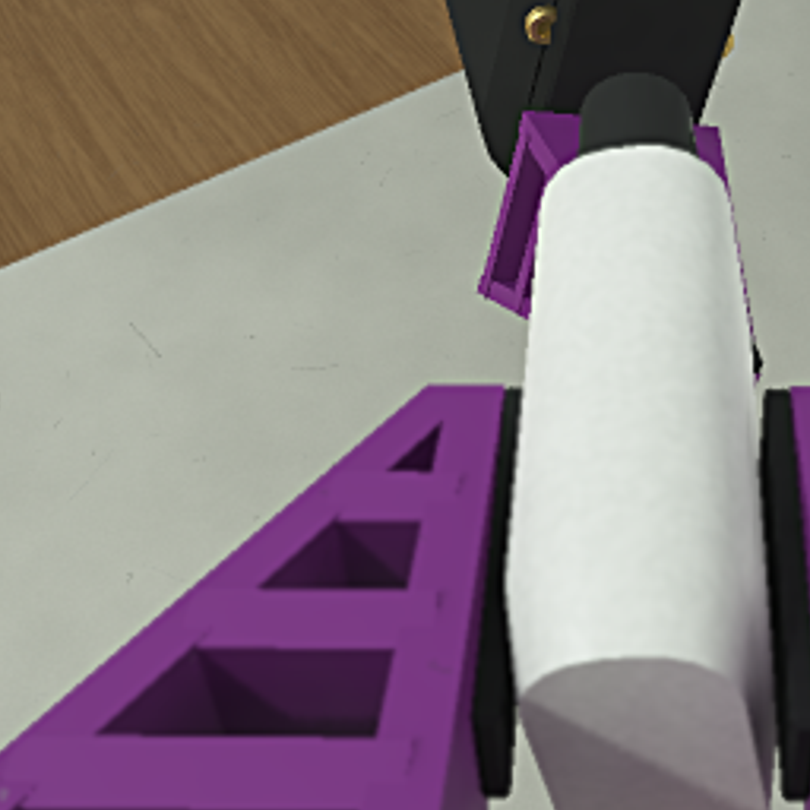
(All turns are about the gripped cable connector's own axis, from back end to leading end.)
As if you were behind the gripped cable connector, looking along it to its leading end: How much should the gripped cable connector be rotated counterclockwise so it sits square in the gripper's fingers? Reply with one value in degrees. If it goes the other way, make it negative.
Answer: -9.0
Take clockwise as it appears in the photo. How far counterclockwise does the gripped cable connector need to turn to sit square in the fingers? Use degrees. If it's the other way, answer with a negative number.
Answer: -9.0
